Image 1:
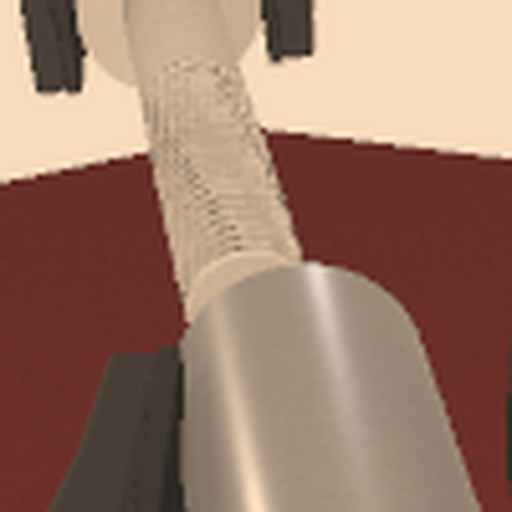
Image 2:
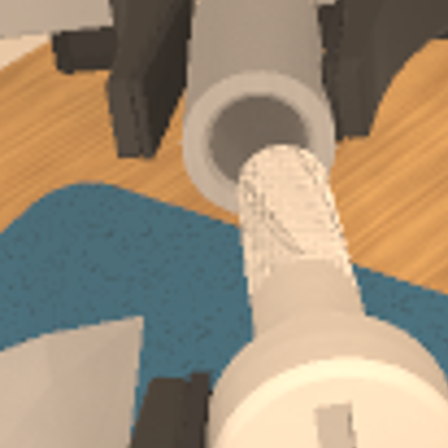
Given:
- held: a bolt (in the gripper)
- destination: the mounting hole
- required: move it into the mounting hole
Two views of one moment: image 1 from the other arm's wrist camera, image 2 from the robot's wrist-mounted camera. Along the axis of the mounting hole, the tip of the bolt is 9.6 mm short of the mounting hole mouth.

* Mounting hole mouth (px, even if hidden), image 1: (299, 378)
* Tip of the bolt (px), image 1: (250, 307)
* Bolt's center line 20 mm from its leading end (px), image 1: (209, 155)
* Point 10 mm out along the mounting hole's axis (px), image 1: (280, 296)
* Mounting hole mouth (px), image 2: (258, 145)
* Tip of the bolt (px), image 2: (282, 187)
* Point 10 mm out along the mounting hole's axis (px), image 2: (260, 187)
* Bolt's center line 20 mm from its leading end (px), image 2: (299, 271)
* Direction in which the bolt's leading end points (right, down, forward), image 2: [-0.09, -0.39, 0.91]
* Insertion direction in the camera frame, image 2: [-0.05, -0.47, 0.88]
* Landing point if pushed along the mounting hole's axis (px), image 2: (279, 146)
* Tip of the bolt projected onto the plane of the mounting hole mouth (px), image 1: (265, 387)
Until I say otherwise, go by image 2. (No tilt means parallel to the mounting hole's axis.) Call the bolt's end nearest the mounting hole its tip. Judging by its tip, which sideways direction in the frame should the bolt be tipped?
Right
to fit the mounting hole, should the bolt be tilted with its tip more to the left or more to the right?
right
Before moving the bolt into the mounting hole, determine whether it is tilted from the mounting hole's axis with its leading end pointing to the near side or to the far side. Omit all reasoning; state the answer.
Far side
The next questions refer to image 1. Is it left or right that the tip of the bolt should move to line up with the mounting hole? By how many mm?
1.9 mm right
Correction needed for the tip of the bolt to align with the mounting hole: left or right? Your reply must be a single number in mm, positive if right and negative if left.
1.9
